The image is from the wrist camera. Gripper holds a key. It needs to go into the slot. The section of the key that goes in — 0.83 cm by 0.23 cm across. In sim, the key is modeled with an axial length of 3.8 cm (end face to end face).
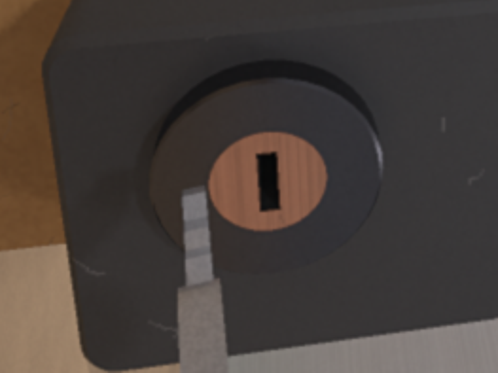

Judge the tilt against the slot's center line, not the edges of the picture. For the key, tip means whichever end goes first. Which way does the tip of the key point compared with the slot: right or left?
Left

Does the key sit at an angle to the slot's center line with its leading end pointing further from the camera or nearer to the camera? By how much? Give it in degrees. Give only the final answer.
further, 1.3°

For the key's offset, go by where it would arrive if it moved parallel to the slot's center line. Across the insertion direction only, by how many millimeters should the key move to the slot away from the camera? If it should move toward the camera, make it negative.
+8.1 mm

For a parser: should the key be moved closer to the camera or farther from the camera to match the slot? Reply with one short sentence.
It should be moved farther from the camera.

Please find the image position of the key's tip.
(194, 197)

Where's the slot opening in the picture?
(268, 181)

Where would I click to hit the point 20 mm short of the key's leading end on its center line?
(205, 360)

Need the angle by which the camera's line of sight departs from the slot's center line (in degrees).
39.4°

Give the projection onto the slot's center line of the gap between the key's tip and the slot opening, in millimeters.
12.2 mm

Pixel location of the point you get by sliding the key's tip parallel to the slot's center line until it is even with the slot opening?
(204, 125)
